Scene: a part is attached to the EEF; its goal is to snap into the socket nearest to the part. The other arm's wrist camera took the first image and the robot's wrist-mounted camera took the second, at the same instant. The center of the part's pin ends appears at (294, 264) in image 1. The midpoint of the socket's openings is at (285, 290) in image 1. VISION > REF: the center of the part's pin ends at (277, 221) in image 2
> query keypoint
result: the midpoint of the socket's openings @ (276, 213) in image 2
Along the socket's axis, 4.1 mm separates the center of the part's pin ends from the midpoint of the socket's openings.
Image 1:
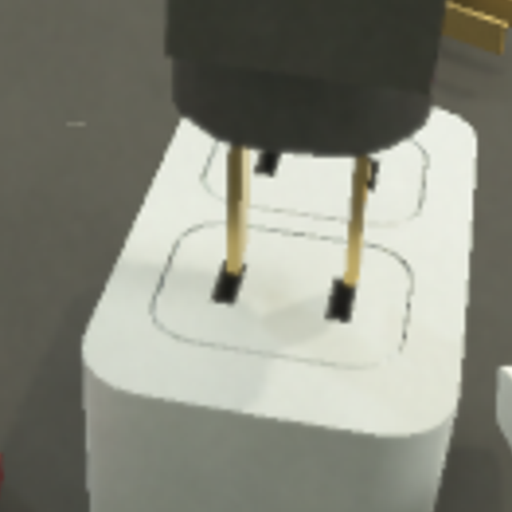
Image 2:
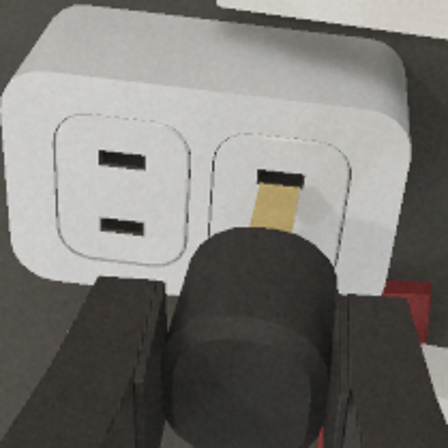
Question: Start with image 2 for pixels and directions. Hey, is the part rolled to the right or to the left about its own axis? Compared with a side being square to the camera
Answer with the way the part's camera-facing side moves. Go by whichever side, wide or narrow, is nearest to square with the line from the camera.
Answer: left
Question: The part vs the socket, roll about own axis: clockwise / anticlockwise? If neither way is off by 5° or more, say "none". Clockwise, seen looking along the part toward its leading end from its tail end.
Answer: none
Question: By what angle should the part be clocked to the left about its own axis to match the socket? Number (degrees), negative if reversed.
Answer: -2
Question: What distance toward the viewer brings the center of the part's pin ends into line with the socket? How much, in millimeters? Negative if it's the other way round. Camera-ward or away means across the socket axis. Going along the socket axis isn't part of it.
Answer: -0.9
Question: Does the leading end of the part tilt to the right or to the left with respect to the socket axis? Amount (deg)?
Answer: right, 2°
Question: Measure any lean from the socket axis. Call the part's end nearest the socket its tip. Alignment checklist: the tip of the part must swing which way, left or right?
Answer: left
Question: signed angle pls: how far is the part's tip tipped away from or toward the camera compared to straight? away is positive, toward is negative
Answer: -2°
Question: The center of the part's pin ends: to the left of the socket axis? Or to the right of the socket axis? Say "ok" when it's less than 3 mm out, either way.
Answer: ok
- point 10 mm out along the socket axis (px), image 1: (291, 217)
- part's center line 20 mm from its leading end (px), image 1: (303, 100)
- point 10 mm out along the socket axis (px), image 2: (272, 246)
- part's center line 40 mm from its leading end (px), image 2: (243, 391)
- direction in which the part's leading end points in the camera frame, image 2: [0.12, -0.63, 0.77]
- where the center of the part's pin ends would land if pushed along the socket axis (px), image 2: (279, 208)
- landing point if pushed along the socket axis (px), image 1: (292, 293)
